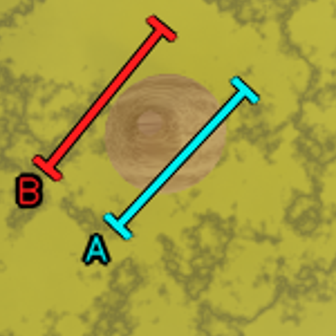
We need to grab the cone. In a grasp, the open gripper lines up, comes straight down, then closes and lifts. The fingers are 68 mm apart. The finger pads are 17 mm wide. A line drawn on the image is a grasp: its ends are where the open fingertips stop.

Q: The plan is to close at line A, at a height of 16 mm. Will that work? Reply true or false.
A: false
